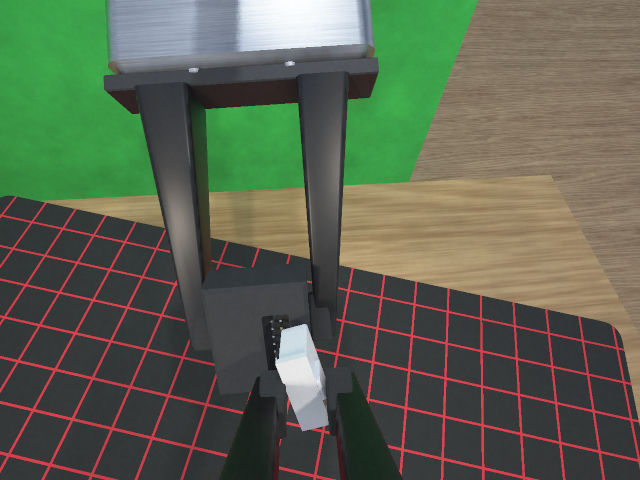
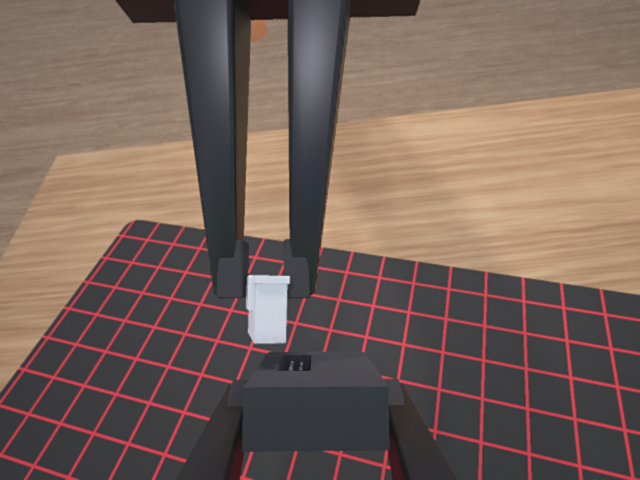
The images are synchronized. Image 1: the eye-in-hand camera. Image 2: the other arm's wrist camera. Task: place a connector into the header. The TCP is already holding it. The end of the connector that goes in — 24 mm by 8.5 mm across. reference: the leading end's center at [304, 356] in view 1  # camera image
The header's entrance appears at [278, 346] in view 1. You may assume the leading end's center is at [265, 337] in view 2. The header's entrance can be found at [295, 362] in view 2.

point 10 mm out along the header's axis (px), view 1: [277, 365]
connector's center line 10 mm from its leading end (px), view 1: [304, 377]
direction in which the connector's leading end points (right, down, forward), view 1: [-0.03, -0.37, 0.93]
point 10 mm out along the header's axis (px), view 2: [295, 327]
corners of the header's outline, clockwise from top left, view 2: [283, 354], [311, 354], [310, 370], [276, 371]
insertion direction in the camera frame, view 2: [0.00, 1.00, -0.09]
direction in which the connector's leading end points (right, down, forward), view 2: [-0.02, 1.00, -0.09]
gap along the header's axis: 7 mm
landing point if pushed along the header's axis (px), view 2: [265, 362]
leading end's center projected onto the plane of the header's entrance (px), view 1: [304, 343]

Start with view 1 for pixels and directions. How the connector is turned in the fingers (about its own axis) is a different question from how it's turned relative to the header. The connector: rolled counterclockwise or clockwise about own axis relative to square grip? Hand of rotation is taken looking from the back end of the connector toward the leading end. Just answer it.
counterclockwise

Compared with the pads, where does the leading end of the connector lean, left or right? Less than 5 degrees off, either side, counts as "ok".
ok

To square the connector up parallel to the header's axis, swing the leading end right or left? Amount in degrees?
1 degree left

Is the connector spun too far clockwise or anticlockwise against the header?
anticlockwise

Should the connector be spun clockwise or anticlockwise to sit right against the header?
clockwise

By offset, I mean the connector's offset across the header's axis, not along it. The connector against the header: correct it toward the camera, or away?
away

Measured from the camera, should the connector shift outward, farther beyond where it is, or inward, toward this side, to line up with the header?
Outward

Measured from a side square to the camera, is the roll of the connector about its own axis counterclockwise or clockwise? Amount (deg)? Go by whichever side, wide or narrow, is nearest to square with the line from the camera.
17 degrees counterclockwise
